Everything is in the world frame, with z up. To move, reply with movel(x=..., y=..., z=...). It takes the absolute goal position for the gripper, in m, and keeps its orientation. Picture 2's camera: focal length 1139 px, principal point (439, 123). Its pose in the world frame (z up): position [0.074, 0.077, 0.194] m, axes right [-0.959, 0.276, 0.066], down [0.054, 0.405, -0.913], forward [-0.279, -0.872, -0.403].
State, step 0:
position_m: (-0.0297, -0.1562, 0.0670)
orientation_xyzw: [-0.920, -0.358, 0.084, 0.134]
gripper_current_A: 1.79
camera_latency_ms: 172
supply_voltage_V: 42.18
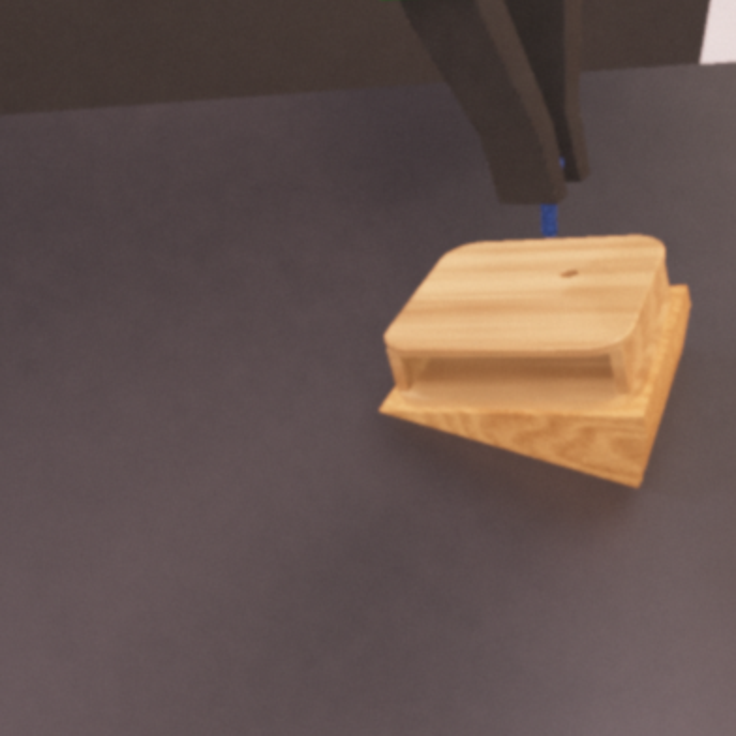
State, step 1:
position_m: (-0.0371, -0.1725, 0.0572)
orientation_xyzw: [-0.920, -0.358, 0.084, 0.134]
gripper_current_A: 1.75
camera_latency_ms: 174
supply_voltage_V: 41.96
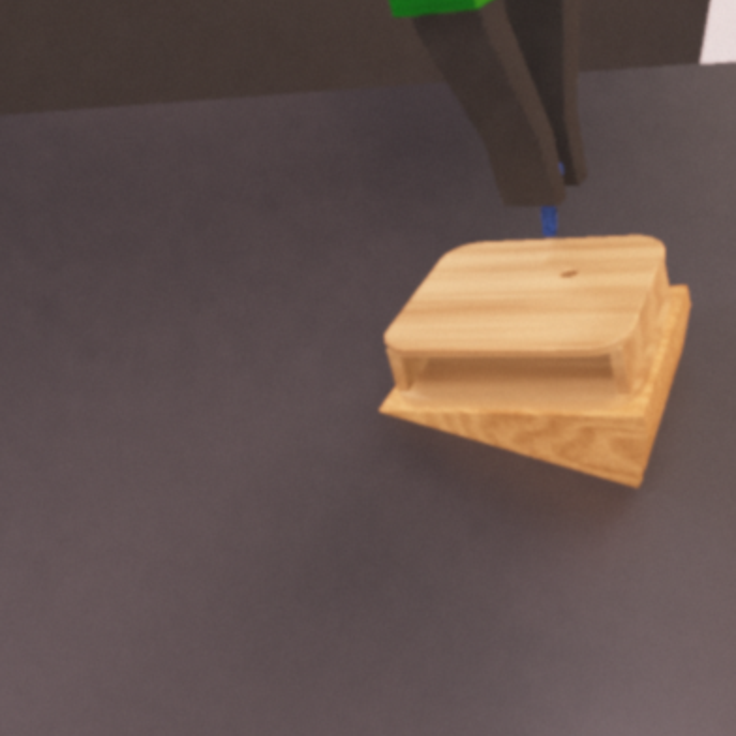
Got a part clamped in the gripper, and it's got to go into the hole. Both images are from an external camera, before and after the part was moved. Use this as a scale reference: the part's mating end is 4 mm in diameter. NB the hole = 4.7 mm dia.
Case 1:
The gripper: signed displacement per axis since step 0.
(-0.0074, -0.0163, -0.0098)

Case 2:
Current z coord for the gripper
0.0572
